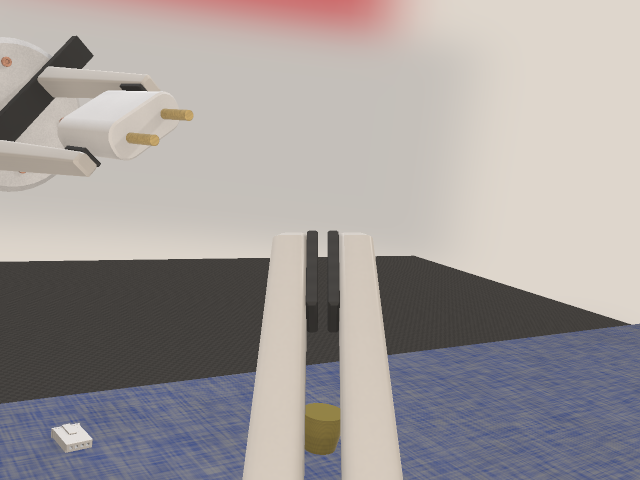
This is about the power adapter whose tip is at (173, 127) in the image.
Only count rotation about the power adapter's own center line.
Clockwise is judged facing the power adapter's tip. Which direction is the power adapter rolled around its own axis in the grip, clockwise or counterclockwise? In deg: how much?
Clockwise, 15°

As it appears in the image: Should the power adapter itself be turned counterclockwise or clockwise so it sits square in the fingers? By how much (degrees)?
Counterclockwise, 15°
